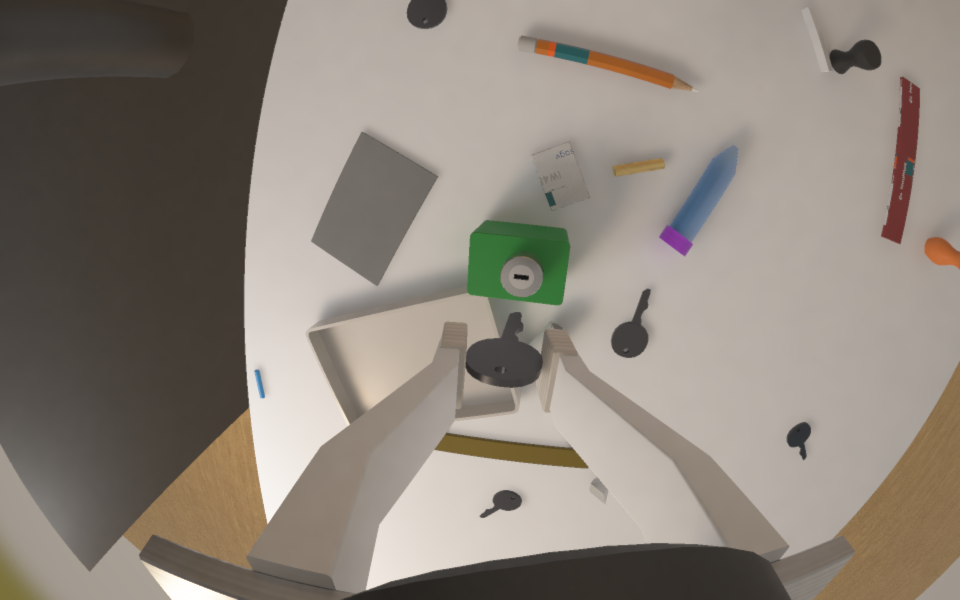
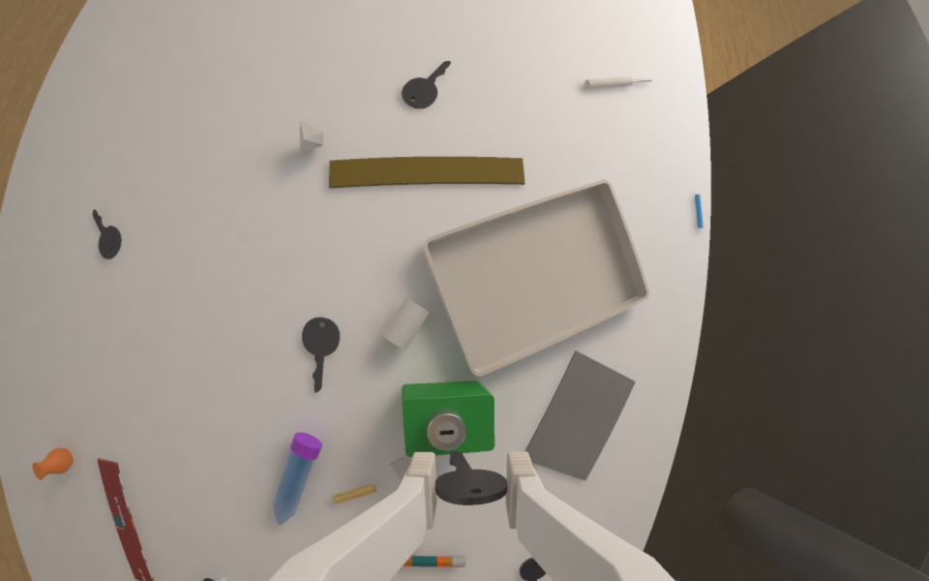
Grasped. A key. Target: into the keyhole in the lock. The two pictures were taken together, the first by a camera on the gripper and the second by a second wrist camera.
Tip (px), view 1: (518,314)
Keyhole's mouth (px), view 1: (521,277)
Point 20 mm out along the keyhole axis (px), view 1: (518,289)
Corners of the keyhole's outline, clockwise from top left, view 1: (514,273), (529,275), (528,280), (513,278)
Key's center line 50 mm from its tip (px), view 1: (498,378)
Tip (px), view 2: (452,452)
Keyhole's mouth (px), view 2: (446,432)
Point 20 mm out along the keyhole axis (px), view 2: (451,445)
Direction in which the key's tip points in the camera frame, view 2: [-0.20, 0.06, 0.98]
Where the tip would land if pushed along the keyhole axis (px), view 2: (442,426)
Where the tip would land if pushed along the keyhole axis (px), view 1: (524,285)
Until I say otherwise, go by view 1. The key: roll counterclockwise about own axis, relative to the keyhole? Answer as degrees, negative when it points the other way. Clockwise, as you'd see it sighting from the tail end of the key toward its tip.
-1
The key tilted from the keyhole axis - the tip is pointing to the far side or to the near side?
Near side
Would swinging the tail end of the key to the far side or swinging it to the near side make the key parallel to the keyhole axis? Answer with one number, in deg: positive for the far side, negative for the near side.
-3
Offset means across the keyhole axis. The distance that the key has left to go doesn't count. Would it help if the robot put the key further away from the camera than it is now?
No
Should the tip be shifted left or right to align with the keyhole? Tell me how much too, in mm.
Left, 3 mm
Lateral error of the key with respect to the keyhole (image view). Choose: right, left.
Right
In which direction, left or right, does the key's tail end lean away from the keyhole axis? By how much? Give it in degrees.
Left, 2°
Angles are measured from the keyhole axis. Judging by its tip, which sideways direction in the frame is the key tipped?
Right
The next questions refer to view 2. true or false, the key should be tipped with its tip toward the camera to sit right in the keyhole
true
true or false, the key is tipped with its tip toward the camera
false
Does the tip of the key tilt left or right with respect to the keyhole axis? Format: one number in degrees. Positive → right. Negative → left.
-3
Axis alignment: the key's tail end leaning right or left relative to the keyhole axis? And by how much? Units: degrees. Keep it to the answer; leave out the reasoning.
Right, 3°
